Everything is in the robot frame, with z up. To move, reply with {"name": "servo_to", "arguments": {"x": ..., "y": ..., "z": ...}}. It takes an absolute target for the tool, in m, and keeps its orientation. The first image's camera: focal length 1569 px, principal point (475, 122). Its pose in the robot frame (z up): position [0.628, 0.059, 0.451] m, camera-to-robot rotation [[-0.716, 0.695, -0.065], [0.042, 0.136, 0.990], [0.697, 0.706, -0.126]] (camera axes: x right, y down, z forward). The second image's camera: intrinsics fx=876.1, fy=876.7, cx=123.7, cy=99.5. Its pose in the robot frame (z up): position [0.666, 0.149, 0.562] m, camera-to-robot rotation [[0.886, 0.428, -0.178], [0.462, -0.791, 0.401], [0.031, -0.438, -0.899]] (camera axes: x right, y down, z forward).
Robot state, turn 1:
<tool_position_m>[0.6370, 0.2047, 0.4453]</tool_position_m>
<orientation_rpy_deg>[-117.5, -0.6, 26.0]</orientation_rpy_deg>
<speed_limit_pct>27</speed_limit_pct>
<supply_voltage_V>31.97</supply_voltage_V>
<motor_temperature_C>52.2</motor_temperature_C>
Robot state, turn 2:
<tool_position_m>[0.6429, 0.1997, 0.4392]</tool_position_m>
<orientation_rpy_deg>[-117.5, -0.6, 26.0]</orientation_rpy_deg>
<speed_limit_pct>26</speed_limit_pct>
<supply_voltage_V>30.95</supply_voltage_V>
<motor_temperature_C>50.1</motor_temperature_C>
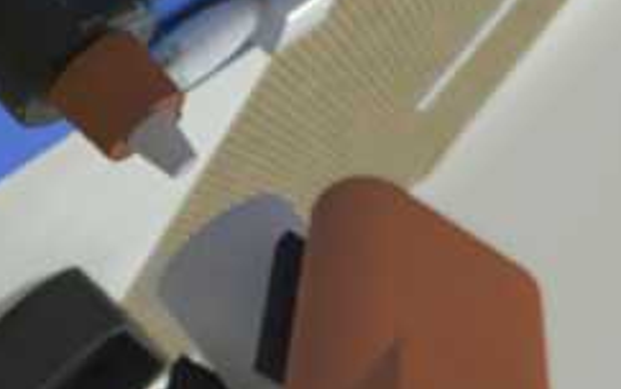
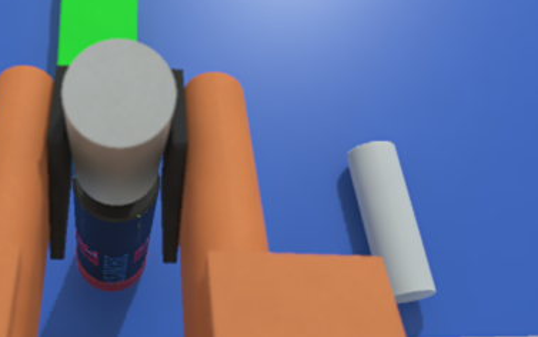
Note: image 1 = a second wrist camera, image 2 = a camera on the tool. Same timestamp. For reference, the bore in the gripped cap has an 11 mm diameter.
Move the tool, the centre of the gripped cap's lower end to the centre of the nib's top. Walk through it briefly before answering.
Now at [0.6429, 0.1997, 0.4392]
Move by [-0.0021, 0.0050, -0.0084]
x: 0.6429 - 0.0021 = 0.6408
y: 0.1997 + 0.0050 = 0.2047
z: 0.4392 - 0.0084 = 0.4308
So: {"name": "servo_to", "arguments": {"x": 0.6408, "y": 0.2047, "z": 0.4308}}
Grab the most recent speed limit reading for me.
26%
